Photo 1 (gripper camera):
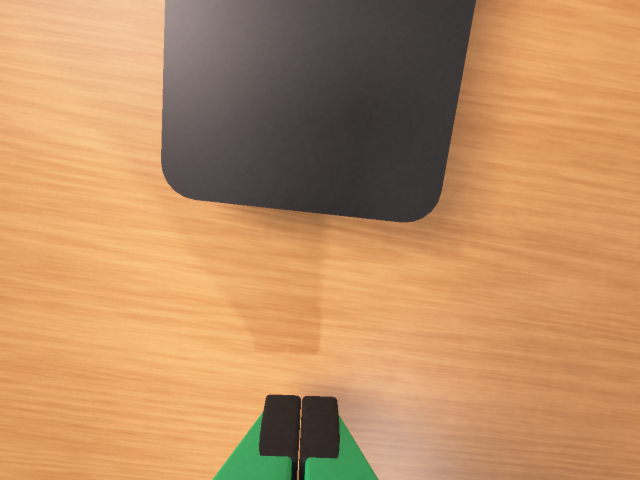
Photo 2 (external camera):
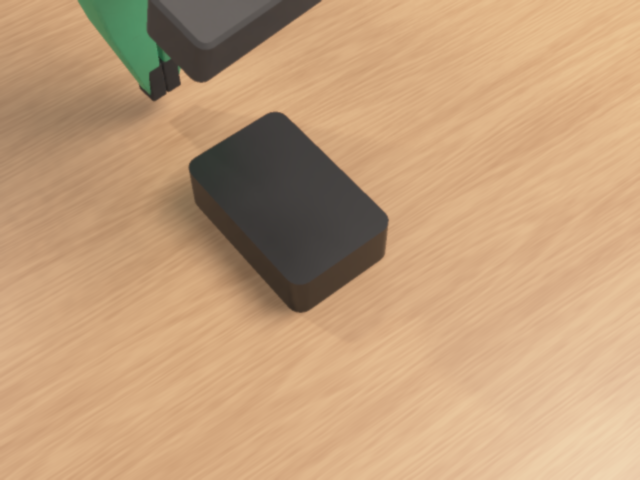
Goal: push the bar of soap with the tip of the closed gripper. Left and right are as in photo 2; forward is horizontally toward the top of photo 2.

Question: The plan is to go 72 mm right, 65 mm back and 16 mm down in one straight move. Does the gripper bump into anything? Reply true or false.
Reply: true
